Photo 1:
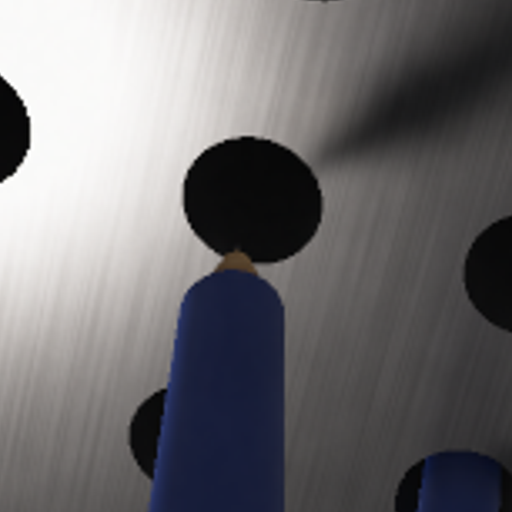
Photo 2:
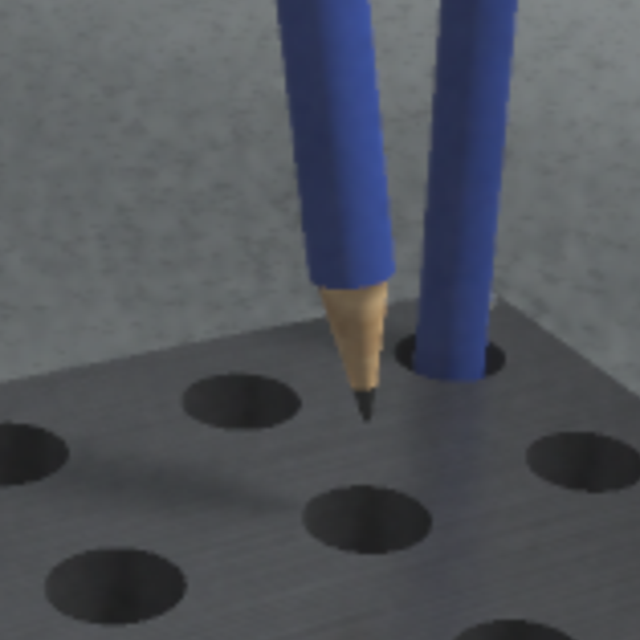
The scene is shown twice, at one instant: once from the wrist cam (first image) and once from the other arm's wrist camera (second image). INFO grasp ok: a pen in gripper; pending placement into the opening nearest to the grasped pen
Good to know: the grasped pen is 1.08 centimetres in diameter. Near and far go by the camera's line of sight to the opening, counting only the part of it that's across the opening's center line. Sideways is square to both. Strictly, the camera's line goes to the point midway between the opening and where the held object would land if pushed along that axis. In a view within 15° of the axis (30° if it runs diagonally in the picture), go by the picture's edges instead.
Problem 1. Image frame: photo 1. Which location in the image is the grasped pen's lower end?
(237, 249)

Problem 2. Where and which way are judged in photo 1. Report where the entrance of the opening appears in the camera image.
(252, 201)

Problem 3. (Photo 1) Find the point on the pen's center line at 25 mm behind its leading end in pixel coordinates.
(230, 337)

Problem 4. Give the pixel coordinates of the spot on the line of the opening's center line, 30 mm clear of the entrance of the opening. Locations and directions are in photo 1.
(202, 309)

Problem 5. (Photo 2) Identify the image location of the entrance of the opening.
(367, 519)

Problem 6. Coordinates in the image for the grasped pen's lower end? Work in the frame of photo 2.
(367, 419)

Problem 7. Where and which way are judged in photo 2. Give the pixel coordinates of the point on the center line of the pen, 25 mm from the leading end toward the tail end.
(347, 233)

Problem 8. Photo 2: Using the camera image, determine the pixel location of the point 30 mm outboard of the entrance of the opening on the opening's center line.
(379, 312)

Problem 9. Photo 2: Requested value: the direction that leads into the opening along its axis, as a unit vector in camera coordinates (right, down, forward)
[-0.09, 0.85, 0.52]

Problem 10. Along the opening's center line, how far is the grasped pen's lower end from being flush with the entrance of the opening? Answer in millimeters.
14.5 mm

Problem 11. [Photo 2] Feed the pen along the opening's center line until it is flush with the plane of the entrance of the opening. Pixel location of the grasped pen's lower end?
(361, 516)

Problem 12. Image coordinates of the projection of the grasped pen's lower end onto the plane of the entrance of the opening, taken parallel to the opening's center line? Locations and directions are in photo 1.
(259, 201)

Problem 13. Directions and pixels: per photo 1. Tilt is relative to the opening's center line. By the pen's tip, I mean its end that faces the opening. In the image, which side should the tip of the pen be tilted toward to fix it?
Right

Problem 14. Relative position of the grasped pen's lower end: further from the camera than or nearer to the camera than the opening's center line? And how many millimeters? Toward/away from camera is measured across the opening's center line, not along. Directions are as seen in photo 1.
0.5 mm nearer

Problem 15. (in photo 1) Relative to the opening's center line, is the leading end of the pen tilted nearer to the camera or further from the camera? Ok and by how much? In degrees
6 degrees further

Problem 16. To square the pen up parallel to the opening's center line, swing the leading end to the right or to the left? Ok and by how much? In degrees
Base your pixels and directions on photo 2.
9 degrees left

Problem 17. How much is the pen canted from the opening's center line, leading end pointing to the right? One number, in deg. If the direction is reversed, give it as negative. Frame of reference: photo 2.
+9
